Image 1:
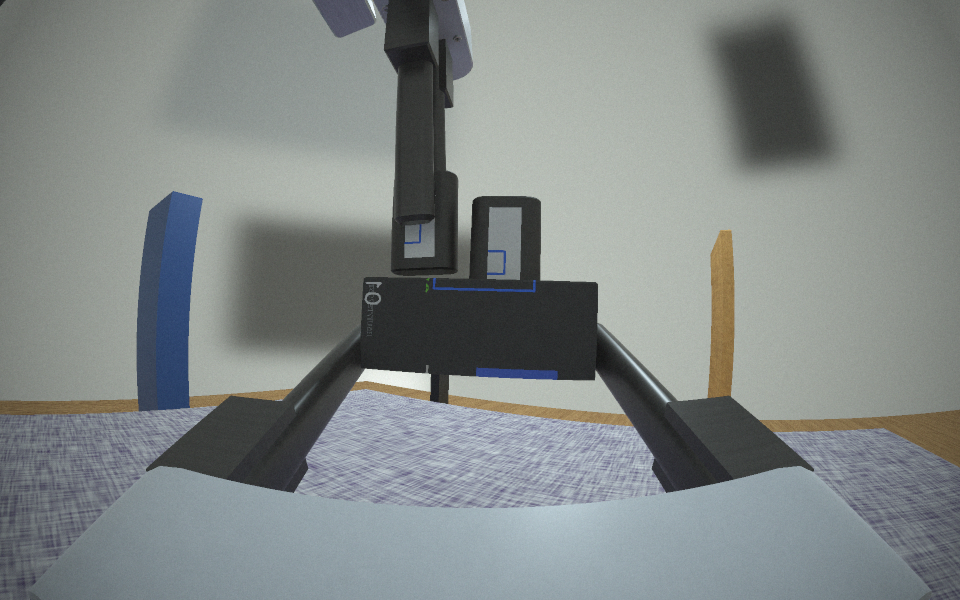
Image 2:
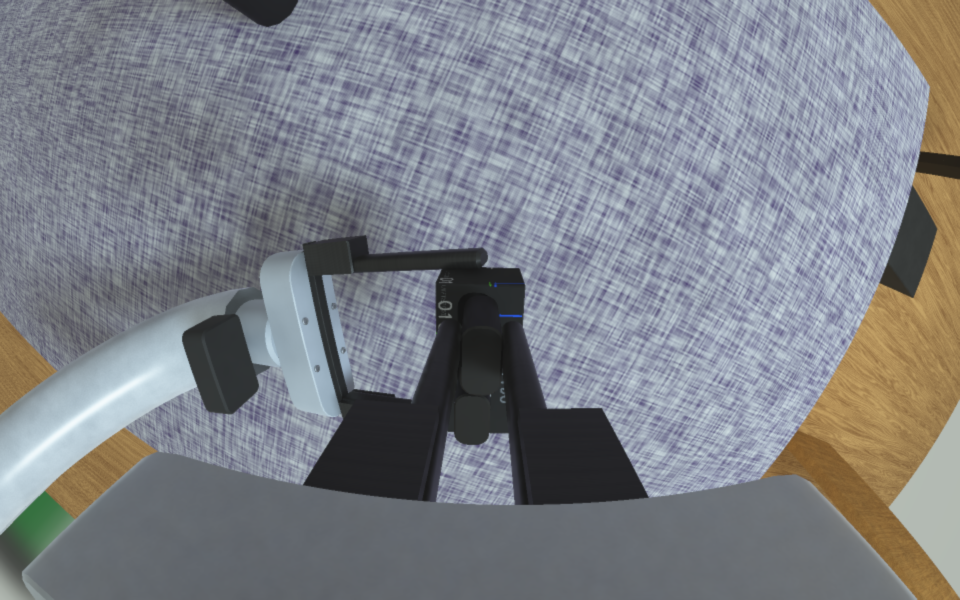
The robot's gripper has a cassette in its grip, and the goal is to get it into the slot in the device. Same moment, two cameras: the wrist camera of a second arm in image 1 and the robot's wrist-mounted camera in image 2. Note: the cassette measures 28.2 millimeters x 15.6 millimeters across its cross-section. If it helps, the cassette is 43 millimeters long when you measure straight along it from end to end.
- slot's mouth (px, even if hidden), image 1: (424, 283)
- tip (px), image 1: (424, 272)
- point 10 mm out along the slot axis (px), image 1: (425, 259)
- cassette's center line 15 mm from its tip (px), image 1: (424, 237)
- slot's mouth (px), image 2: (475, 322)
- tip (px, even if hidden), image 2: (480, 324)
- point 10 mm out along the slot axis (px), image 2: (474, 330)
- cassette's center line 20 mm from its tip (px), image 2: (480, 340)
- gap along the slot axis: 4.7 mm
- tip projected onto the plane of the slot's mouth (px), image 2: (480, 320)
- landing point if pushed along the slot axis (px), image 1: (423, 283)
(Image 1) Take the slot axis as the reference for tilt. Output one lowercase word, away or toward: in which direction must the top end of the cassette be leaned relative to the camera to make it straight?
toward
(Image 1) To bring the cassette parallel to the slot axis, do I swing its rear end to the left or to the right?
right
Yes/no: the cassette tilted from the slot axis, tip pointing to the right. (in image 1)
yes
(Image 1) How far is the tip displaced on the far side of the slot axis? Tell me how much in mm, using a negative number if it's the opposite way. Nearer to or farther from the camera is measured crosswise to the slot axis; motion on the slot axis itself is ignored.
+2.7
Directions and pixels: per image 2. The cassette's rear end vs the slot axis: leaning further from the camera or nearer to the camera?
nearer
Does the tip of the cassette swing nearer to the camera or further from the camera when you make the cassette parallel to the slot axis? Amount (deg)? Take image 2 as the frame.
2.9° nearer
